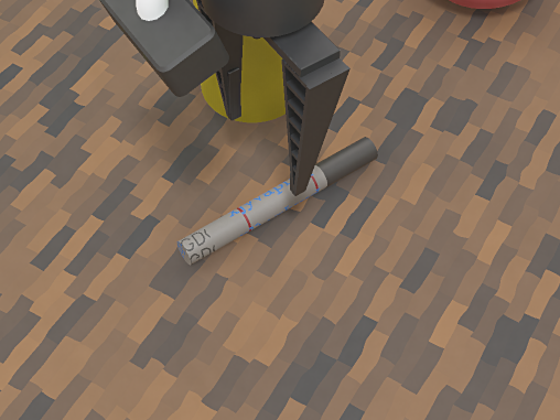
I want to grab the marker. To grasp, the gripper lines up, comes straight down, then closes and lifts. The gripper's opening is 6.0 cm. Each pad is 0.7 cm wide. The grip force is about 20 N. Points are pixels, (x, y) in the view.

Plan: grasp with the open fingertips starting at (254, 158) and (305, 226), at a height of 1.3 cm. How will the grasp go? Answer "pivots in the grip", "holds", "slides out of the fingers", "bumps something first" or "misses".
slides out of the fingers
